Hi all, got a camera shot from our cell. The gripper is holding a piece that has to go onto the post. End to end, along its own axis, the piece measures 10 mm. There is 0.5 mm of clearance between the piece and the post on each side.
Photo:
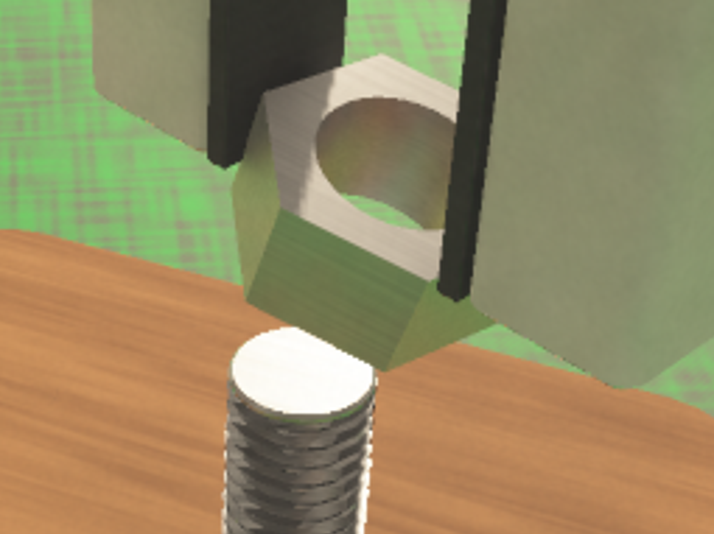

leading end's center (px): [361, 258]
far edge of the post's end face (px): [306, 325]
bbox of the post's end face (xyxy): [228, 325, 376, 416]
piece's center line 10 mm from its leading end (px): [403, 163]
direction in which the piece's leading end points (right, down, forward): [-0.20, 0.60, 0.78]
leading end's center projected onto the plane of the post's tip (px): [353, 366]
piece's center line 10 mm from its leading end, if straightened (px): [371, 142]

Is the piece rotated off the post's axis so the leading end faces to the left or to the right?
left

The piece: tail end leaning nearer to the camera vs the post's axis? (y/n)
yes

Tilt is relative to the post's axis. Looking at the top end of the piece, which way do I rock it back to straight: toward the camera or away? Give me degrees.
Away from the camera, 11°

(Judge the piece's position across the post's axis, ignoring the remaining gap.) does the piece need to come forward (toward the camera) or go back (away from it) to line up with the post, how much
forward, 0.8 mm

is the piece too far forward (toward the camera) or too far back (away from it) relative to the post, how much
too far back, 0.8 mm
